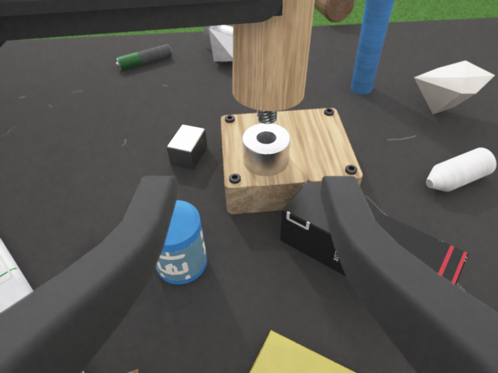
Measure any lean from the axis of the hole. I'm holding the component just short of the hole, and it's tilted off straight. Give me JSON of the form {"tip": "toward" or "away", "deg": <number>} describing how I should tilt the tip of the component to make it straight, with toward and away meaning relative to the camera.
{"tip": "away", "deg": 4}
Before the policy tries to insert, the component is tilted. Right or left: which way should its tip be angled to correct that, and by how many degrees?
Right, 2 degrees
